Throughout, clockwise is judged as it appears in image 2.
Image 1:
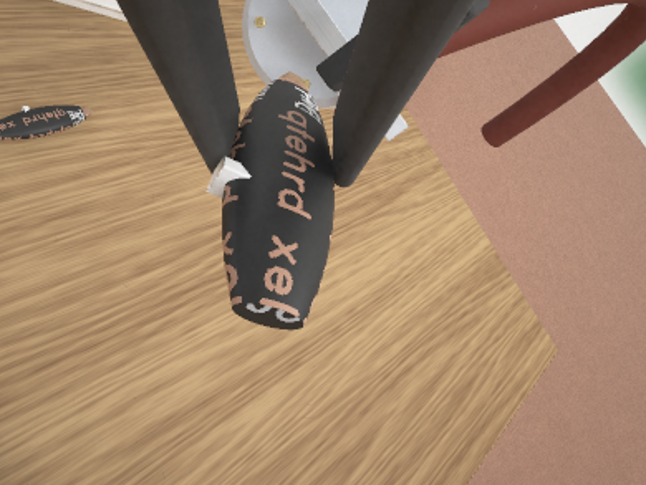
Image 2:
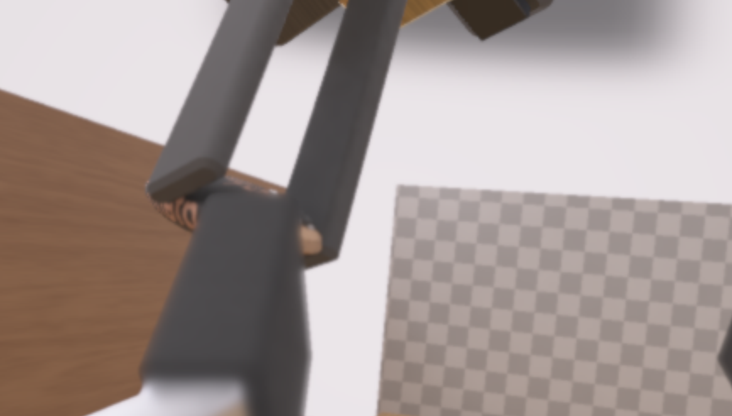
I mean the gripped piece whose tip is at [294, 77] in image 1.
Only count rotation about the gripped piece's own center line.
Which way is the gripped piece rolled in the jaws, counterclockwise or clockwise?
counterclockwise

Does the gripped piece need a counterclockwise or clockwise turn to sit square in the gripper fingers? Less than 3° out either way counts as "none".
clockwise
